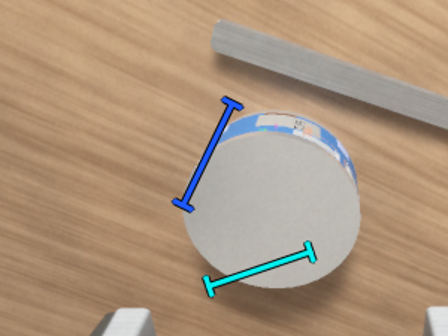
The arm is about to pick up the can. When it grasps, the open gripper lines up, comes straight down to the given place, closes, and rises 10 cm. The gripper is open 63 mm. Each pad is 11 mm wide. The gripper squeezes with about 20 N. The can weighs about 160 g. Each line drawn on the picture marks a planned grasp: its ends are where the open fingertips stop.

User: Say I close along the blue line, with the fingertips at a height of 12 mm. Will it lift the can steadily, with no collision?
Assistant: No.
